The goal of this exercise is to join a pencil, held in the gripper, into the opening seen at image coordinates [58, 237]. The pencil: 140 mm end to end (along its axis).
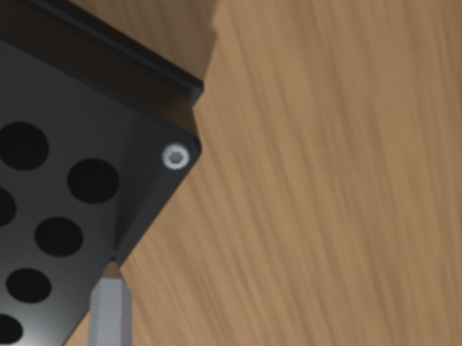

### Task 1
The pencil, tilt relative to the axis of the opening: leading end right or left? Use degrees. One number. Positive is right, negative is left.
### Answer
0
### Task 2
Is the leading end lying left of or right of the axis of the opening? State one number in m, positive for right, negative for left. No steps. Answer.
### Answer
0.0136
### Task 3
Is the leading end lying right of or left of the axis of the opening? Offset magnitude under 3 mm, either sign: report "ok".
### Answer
right
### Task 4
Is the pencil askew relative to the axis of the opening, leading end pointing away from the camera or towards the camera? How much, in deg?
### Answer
0°
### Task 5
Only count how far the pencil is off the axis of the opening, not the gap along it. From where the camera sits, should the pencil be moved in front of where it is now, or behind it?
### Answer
in front
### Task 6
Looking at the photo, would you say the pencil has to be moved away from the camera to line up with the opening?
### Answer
No
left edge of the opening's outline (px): [34, 234]
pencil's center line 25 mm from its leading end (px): [110, 329]
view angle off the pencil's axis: 37°
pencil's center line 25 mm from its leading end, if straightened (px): [110, 329]
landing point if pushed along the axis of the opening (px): [113, 254]
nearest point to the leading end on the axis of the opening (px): [58, 240]
